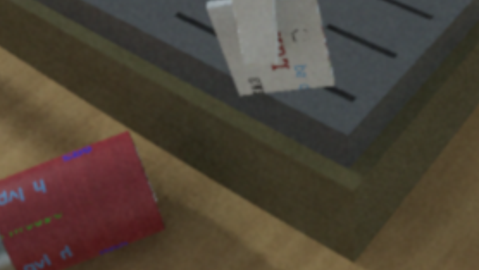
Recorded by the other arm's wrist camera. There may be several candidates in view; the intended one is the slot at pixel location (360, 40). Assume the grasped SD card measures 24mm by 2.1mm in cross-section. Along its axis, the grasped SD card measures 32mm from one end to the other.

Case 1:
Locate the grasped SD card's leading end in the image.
(286, 87)
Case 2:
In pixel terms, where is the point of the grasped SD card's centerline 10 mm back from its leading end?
(278, 61)
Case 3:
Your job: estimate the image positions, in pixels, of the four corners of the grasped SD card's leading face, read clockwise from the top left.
(240, 89), (334, 79), (334, 85), (240, 95)
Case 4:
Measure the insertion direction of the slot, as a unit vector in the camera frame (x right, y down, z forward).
[-0.01, 0.66, 0.75]
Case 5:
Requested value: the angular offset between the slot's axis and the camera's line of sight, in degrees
49 deg
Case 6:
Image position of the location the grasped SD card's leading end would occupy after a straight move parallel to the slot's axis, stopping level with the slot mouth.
(289, 120)
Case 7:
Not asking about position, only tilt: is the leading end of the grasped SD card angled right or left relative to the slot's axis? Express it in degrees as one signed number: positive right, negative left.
7
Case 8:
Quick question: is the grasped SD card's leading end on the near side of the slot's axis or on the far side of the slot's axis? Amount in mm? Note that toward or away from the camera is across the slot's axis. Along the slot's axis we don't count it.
near side, 30.4 mm
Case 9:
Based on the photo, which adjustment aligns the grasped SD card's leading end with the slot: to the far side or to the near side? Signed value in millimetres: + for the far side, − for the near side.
30.4
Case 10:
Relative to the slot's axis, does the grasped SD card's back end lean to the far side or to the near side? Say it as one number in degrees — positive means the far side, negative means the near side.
-6
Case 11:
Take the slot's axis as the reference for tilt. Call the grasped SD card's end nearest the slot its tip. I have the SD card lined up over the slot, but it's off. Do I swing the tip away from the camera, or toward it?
Toward the camera.
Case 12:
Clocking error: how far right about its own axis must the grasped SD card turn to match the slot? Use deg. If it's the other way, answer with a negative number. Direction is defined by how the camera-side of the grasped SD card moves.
-36
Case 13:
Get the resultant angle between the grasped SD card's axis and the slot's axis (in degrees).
9 deg
